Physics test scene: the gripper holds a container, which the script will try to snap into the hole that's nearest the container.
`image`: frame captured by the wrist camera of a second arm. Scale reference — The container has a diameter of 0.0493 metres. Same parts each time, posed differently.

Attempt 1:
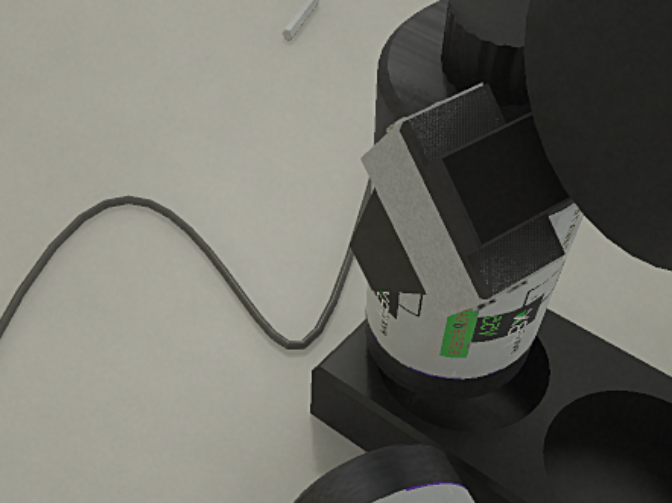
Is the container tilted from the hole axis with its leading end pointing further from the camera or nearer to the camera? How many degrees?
further, 7°

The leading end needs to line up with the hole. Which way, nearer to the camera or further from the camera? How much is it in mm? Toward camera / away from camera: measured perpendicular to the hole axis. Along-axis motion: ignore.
nearer, 5 mm
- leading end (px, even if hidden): x=446, y=332
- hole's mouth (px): x=462, y=360
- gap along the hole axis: 4 mm

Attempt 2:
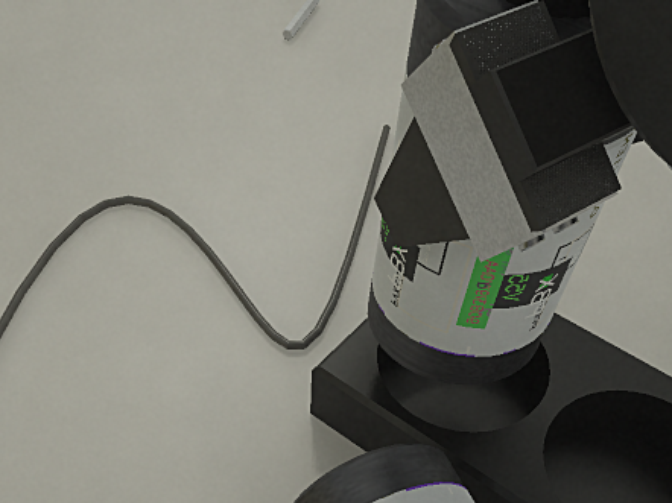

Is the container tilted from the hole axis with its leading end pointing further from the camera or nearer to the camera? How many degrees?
nearer, 2°
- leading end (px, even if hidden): x=452, y=321
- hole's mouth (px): x=462, y=360
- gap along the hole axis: 16 mm
